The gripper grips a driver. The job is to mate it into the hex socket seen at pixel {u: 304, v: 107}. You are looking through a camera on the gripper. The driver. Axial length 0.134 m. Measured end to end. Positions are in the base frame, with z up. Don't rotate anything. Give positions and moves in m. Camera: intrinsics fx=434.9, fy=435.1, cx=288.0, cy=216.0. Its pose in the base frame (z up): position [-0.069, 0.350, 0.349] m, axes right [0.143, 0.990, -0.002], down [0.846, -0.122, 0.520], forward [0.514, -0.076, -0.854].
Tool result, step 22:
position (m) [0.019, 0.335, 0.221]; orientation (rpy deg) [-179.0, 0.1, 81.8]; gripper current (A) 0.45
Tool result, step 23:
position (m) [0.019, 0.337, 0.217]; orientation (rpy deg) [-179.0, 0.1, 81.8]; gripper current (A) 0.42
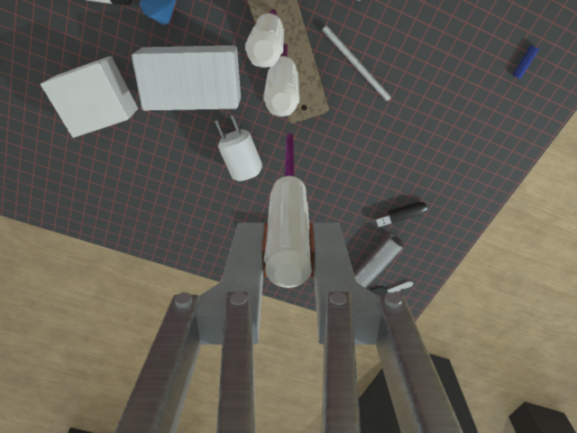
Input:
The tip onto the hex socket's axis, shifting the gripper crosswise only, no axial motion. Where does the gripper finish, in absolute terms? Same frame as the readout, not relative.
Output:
[0.027, 0.346, 0.217]
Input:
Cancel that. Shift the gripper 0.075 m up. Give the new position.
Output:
[0.019, 0.337, 0.292]
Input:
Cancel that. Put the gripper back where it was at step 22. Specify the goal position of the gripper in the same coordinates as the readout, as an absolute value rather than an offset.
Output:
[0.019, 0.335, 0.221]
